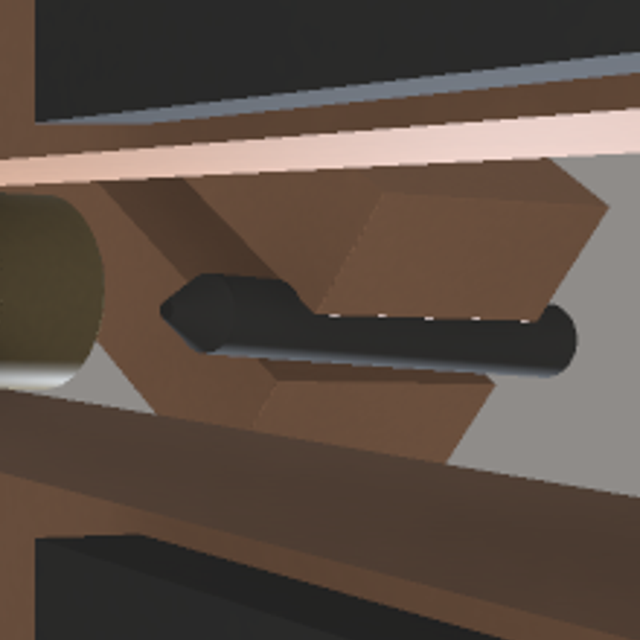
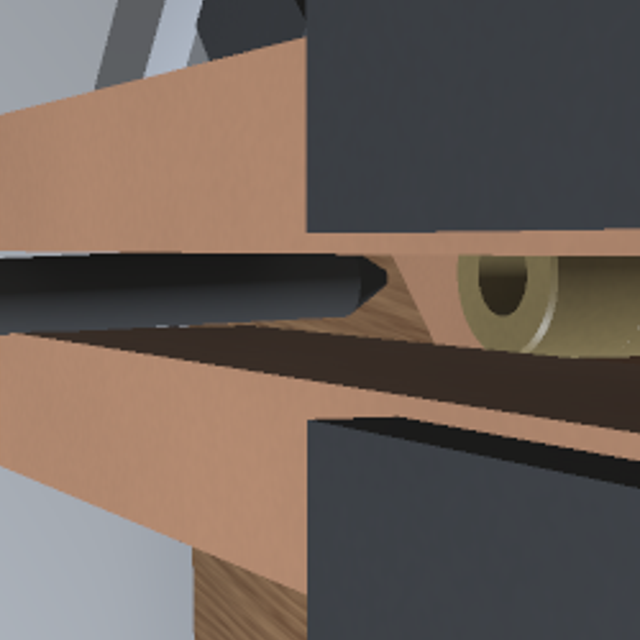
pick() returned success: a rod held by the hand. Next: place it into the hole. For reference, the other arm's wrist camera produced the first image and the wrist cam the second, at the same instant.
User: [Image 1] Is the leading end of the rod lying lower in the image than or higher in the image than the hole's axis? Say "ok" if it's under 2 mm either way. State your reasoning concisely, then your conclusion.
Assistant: Leading end at (166, 310), hole at (46, 292)
Gap along the axis ≈ 10.2 mm
Pushed straight in, it lands at (55, 307)
Its miss has a component of 14.9 px toward the bottom of the picture
Scale that way ≈ 13.51 px/mm
Offset = 14.9 / 13.51 = 1.1 mm
Answer: ok
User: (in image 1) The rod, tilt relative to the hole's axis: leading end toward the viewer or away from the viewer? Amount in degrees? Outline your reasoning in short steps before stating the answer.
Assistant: Leading end at (166, 310)
30 mm back along its center line: (464, 333)
If it were straight, that would be at (463, 317)
The difference has a component of 0.6 px toward the viewer
At about 9.99 px/mm, that's 0.6 / 9.99 = 0.1 mm
Its tail end leans asin(0.1 / 30) = 0° that way
Answer: 0 degrees
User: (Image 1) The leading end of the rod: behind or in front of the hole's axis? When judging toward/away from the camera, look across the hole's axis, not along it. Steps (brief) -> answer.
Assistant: Image 1: leading end at (166, 310), hole at (46, 292)
Image 2: leading end at (383, 277), hole at (502, 274)
Let g be the gap along the axis, d the offset away from image 1's camera, and s the offset downward in image 1
s ≈ 1.1 mm
In image 1 it looks 8.9 mm out along the axis: 0.8 g - 0.6 d = 8.9
In image 2 it looks 0.2 mm across the axis (down is positive): 0.6 d + 0.8 s = 0.2
Solving: g = 10.3 mm, d = -1.1 mm
Answer: In front
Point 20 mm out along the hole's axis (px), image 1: (258, 298)
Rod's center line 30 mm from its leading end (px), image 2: (42, 294)
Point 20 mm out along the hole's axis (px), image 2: (285, 276)
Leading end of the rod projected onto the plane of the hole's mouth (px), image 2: (491, 276)
